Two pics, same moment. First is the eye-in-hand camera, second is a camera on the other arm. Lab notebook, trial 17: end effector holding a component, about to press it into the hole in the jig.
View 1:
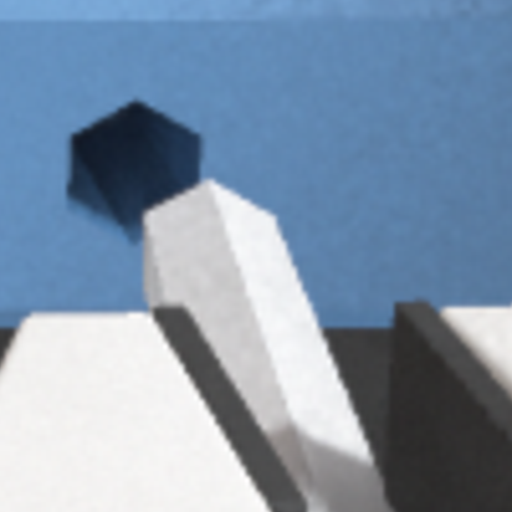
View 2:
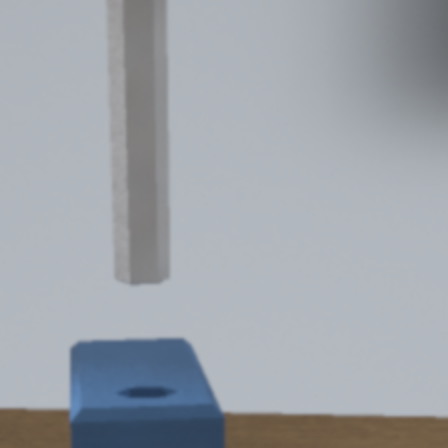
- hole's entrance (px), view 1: [134, 172]
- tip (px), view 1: [206, 248]
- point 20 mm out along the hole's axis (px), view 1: [200, 275]
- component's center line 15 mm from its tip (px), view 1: [236, 342]
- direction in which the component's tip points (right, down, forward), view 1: [0.12, -0.22, 0.97]
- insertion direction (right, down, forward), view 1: [0.03, -0.21, 0.98]
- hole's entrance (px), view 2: [146, 392]
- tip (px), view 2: [142, 279]
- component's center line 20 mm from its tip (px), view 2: [139, 123]
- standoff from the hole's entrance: 15 mm
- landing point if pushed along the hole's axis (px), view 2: [146, 390]
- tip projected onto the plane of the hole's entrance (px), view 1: [156, 173]
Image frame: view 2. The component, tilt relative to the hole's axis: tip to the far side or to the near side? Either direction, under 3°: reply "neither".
far side
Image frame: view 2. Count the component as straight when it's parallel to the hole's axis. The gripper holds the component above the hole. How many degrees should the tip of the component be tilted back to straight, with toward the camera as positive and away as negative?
+6°
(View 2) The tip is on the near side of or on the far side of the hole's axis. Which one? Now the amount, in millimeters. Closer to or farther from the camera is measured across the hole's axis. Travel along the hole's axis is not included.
far side, 1 mm
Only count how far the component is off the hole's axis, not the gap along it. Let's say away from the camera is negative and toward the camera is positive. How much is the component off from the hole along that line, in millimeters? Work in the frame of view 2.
-1 mm
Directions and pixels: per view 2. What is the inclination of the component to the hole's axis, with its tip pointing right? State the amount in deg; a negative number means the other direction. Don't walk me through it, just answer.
-1
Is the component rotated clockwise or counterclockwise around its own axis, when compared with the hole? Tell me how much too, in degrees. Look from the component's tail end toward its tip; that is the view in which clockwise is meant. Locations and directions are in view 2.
counterclockwise, 1°
